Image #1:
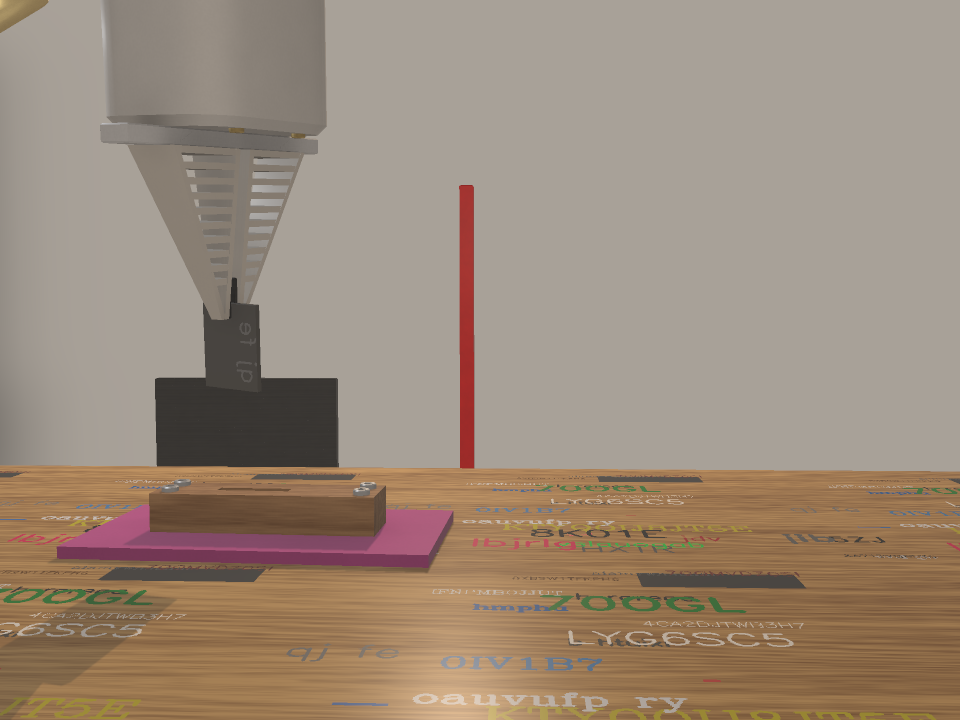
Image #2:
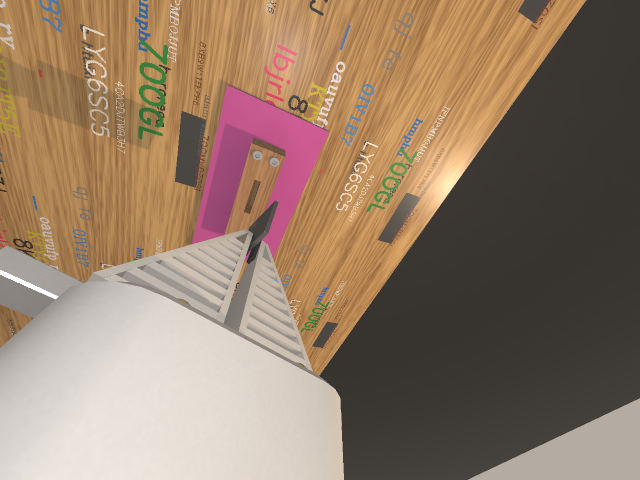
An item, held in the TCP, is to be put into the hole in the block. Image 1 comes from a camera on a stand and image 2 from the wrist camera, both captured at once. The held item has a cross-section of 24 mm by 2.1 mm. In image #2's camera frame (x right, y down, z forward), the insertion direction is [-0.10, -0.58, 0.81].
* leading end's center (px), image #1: (233, 389)
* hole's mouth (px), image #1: (254, 489)
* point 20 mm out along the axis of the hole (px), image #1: (253, 434)
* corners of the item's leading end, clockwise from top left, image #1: (205, 386), (209, 385), (261, 391), (257, 392)
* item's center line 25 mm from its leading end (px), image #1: (231, 321)
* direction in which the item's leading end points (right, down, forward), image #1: [-0.01, 0.98, 0.18]
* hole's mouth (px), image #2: (252, 197)
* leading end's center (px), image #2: (263, 215)
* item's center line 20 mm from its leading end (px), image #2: (256, 234)
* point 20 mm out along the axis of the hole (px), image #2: (248, 211)
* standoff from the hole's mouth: 35.7 mm
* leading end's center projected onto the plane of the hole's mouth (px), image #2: (267, 188)
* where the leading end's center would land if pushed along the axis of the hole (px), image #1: (235, 484)
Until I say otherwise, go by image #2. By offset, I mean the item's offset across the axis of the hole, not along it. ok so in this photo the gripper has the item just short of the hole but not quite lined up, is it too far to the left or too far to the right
too far to the right
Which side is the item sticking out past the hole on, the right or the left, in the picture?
right
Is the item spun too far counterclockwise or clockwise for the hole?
Clockwise
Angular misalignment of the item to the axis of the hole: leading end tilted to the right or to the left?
right
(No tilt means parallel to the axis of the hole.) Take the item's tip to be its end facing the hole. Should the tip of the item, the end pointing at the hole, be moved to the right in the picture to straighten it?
No
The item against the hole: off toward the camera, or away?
toward the camera
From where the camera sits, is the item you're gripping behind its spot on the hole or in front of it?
In front
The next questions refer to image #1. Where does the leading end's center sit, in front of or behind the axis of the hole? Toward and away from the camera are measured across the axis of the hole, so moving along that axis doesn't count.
behind
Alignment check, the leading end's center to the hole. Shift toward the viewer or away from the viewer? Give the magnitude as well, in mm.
toward, 10.8 mm
